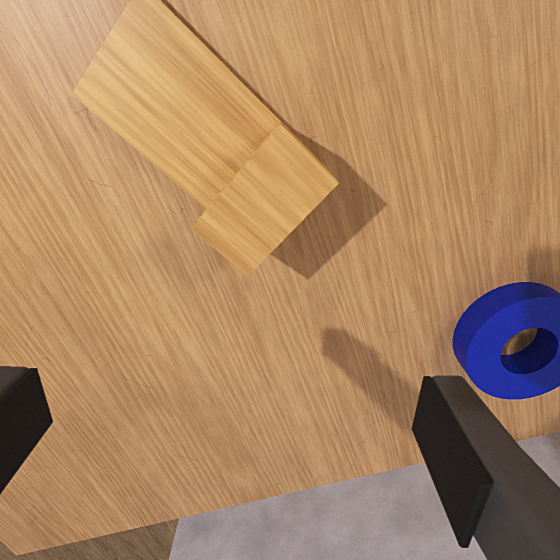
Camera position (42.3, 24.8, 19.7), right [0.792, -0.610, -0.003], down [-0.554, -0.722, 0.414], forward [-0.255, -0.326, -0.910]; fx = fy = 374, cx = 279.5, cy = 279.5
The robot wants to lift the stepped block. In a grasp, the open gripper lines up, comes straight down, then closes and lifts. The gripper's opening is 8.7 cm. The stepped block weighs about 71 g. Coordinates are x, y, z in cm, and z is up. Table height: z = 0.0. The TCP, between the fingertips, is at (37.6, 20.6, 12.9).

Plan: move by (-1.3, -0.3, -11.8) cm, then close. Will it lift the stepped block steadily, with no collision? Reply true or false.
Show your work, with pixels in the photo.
Open fingertips: (162, 257) and (325, 261)
Their height above the table: 1.1 cm
Way in: clear.
The fingers overlap it by 3.3 cm from their tips.
They only catch its edge, so the first finger pushes it aside.
Answer: false
